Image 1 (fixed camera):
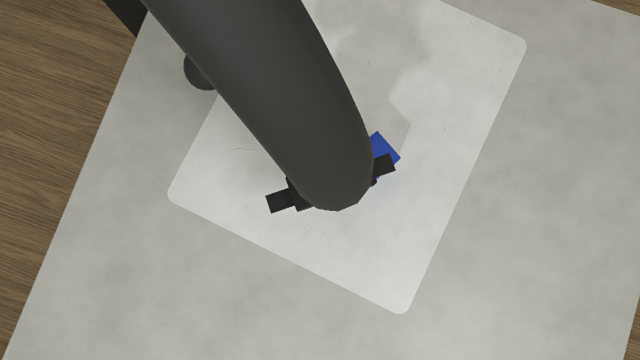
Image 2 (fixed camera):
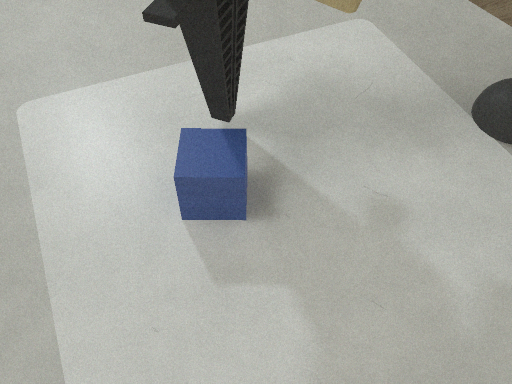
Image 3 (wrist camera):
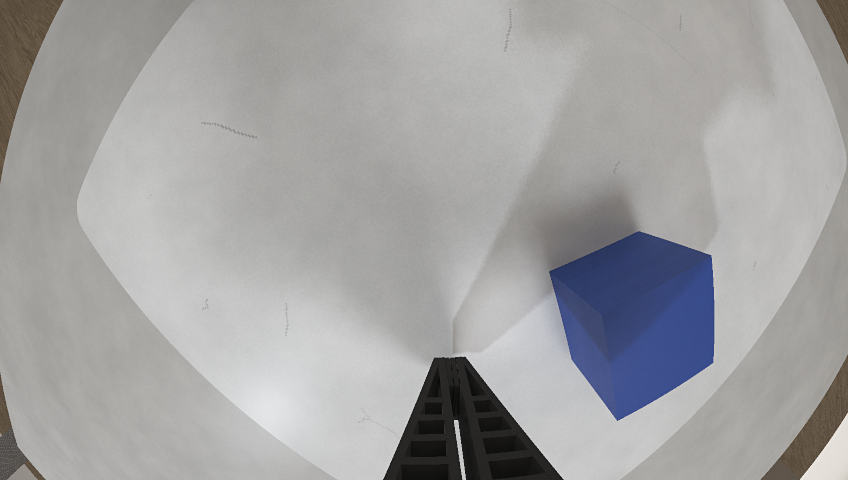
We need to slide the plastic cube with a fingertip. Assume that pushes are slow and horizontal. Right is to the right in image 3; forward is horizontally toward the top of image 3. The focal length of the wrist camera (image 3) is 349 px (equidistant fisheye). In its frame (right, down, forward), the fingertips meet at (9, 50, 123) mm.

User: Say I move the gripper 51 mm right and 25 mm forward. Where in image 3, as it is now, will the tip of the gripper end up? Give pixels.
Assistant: (586, 308)

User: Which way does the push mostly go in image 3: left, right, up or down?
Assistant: right

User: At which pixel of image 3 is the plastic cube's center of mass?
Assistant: (634, 317)

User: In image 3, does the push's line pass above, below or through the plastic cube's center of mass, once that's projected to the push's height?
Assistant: Above it

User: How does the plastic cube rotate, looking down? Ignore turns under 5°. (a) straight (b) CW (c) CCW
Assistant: b
